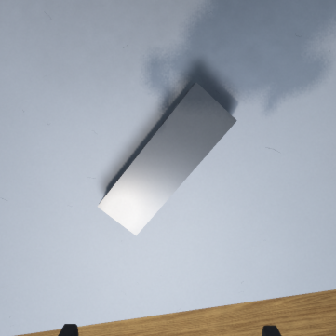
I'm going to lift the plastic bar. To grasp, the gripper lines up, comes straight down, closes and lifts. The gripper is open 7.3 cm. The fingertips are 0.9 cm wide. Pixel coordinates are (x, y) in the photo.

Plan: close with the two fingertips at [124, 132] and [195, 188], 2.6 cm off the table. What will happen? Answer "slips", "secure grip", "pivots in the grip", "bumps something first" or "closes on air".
secure grip
